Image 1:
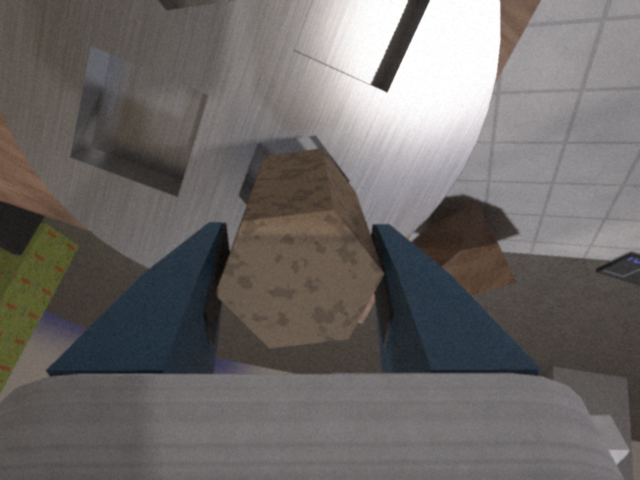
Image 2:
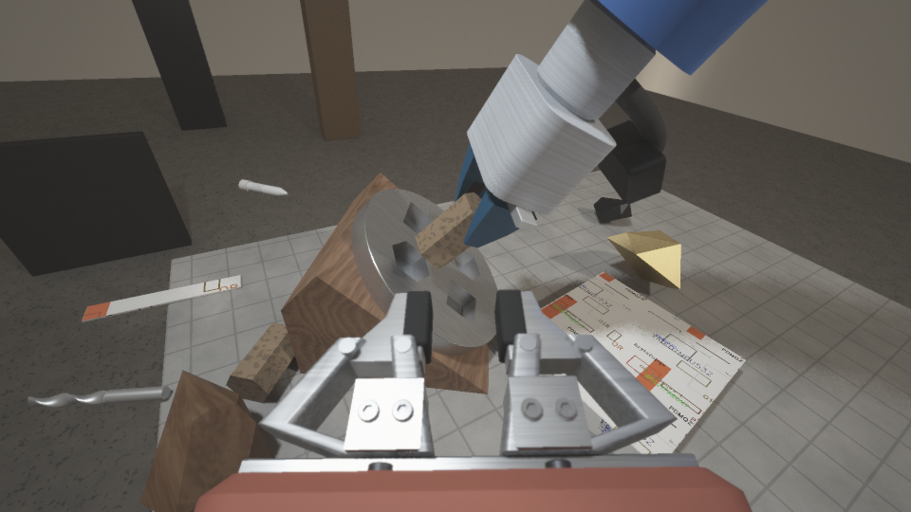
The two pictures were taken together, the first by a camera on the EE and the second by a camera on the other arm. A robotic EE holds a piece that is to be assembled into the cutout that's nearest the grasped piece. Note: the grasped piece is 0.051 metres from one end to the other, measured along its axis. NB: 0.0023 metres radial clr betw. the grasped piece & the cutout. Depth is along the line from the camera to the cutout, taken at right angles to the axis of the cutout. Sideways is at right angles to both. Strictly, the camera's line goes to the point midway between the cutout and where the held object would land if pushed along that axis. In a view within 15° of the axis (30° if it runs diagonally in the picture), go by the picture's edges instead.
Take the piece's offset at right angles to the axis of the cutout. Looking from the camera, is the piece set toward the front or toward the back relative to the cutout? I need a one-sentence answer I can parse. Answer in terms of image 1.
It is set toward the front.
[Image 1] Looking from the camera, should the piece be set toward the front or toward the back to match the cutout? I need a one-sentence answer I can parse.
It should be set toward the back.
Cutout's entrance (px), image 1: (293, 188)
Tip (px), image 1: (300, 199)
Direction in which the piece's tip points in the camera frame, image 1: [-0.02, -0.42, 0.91]
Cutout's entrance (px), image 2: (411, 260)
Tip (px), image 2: (431, 250)
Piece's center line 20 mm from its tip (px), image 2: (450, 235)
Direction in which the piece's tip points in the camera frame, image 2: [-0.71, 0.54, 0.46]
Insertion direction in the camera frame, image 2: [-0.71, 0.53, 0.47]
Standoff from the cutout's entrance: 20 mm
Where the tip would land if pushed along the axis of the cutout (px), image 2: (414, 264)
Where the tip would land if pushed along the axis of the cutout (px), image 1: (301, 180)
